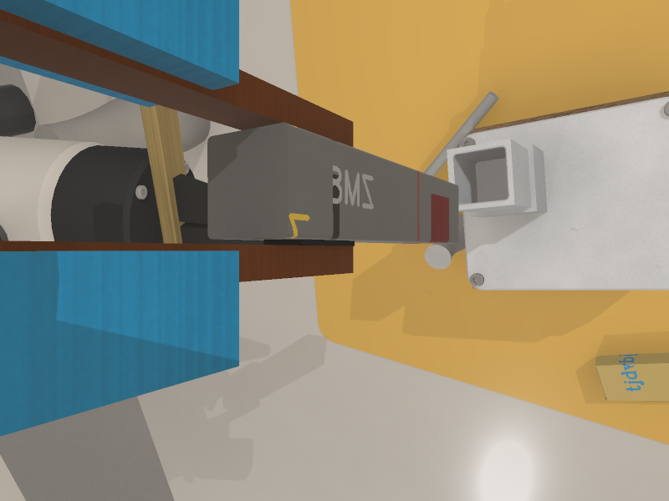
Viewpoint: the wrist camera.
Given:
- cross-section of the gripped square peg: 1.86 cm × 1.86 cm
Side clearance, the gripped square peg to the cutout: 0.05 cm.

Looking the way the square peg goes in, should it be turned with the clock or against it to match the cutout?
Against it

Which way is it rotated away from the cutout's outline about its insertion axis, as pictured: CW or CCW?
CW

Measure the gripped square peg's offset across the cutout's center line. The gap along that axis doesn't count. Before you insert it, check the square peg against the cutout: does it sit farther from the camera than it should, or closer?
Farther

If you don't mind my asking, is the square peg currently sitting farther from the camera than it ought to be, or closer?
farther

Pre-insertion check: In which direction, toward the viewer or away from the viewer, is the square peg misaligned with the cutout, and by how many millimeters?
Away from the viewer, 3.2 mm

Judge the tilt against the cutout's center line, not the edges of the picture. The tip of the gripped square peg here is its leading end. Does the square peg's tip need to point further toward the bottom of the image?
No

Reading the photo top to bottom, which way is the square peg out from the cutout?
Toward the bottom
